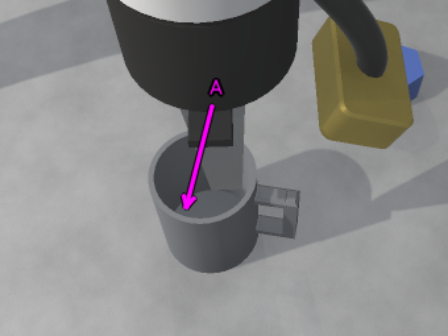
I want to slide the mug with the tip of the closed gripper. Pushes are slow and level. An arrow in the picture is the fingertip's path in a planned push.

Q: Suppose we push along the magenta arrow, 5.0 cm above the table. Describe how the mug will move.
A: It slides, and turns counterclockwise by about 35° (seen from above).

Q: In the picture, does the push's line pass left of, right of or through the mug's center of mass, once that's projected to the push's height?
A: Left of it

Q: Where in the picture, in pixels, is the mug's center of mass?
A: (217, 208)

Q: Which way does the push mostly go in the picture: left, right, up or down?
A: down

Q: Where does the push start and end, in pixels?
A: From (212, 106) to (186, 207)
